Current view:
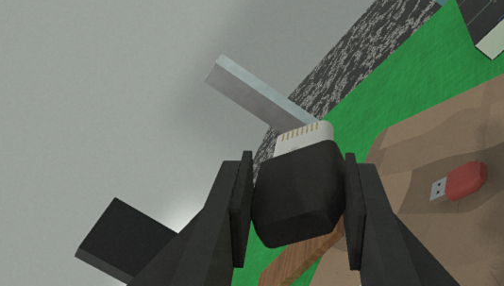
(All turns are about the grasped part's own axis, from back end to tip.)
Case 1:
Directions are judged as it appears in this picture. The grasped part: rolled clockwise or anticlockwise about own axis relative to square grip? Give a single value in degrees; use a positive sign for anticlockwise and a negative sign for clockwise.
26
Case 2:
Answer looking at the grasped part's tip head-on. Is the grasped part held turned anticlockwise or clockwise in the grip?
clockwise
